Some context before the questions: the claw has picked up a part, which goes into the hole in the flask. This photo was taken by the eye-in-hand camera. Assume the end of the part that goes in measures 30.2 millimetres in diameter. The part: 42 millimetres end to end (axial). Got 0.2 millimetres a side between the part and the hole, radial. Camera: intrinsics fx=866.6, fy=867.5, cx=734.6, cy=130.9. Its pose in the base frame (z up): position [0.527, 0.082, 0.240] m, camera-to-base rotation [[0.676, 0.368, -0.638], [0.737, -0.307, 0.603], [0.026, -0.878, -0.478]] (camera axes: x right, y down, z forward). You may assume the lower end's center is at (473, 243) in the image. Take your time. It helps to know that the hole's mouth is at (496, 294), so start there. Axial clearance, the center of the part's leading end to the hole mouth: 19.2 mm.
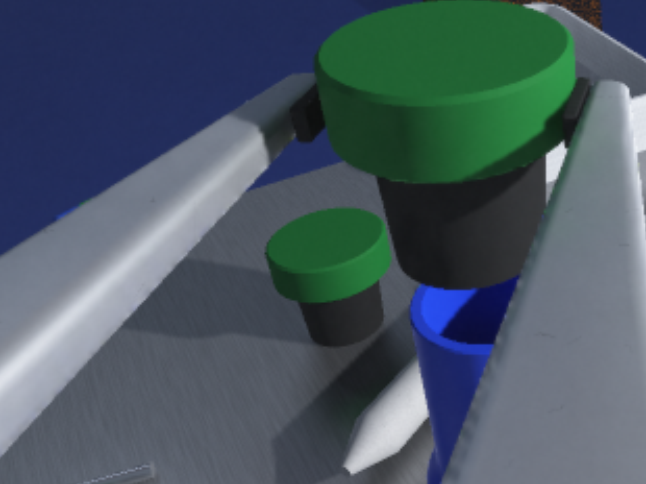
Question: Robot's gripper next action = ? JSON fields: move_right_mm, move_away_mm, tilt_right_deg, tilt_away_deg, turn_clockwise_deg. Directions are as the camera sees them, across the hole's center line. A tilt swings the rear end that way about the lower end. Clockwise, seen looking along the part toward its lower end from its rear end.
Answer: {"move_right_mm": 3.2, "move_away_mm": 7.3, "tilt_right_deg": -1, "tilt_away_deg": 1, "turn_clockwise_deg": 0}
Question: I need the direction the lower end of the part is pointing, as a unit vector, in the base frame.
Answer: [-0.03, 0.00, -1.00]
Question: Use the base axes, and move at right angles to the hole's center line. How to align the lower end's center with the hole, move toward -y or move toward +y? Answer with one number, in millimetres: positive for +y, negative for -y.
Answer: 5.9
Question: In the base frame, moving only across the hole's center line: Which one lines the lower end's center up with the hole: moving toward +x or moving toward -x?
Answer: -x
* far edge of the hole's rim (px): (490, 253)
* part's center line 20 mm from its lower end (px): (462, 155)
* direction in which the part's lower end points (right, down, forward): [-0.05, 0.87, 0.49]
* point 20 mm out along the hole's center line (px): (486, 216)
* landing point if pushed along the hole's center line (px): (484, 319)
